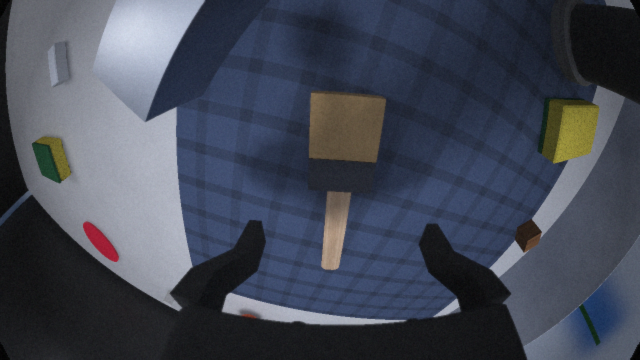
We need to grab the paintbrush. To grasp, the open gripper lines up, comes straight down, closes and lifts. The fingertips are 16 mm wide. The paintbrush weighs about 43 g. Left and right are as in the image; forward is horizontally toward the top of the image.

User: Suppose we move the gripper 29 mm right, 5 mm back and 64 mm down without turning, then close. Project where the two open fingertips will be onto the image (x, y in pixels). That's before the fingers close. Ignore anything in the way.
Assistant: (322, 179) and (427, 182)

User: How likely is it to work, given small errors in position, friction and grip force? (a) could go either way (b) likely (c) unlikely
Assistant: c

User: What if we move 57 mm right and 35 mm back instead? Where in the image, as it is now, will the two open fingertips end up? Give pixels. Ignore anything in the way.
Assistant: (362, 274) and (474, 264)

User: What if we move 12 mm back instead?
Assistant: (267, 247) and (416, 249)
